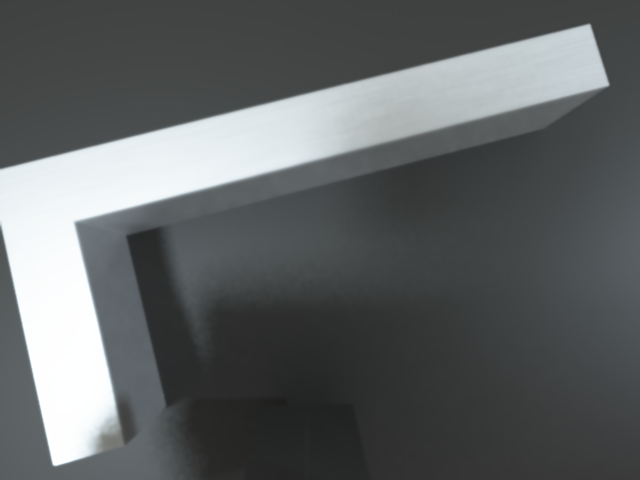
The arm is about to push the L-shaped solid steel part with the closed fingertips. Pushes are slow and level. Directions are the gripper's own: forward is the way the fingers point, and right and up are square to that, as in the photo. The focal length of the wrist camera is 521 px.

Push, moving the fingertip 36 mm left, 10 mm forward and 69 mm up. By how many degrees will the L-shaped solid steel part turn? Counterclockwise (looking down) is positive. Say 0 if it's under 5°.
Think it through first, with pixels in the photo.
The push goes from (306, 432) to (161, 144).
In the photo, it goes mostly up.
The center of mass is at (253, 194).
The push's line passes left of the center of mass.
Pushing up, left of the center of mass, turns it clockwise.
Answer: -16

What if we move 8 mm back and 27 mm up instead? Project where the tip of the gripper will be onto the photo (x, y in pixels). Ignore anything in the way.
(306, 330)
